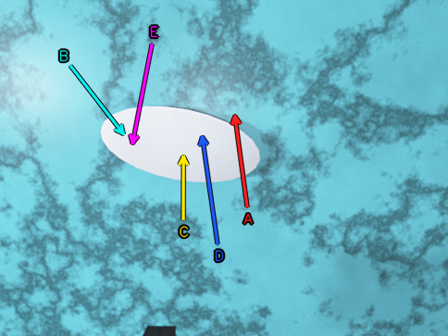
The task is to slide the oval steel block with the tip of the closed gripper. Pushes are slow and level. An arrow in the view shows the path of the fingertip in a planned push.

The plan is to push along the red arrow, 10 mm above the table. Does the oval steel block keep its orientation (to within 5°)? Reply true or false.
false
